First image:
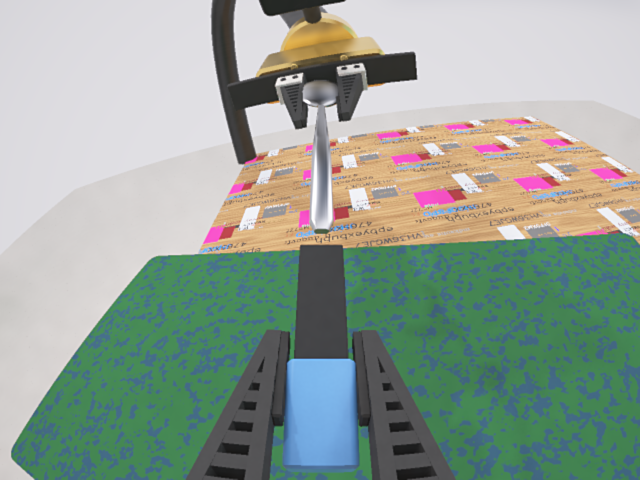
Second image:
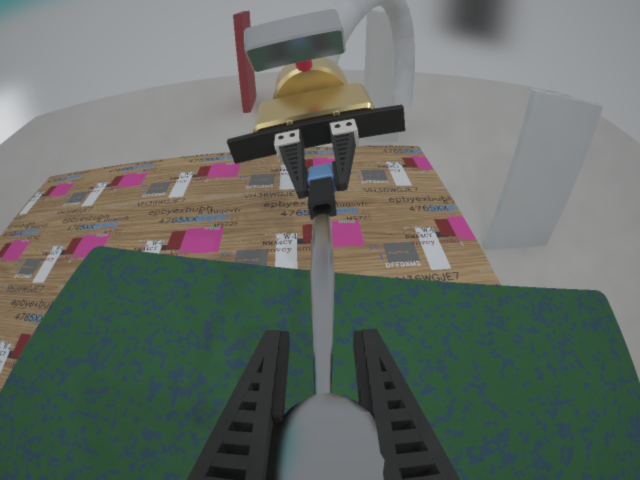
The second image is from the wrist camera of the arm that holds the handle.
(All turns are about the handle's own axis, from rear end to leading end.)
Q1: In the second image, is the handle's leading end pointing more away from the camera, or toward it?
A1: Away
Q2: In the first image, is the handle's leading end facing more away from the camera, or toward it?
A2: Toward
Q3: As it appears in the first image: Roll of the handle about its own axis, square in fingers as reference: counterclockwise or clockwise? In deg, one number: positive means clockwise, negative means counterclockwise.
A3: 11
